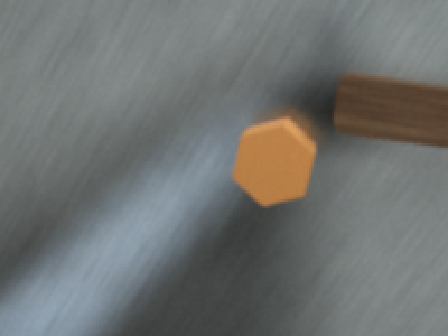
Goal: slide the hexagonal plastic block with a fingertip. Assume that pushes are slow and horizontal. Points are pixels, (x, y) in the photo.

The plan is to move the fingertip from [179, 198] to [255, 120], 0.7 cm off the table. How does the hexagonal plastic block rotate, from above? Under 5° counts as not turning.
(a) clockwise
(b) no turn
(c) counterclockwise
a
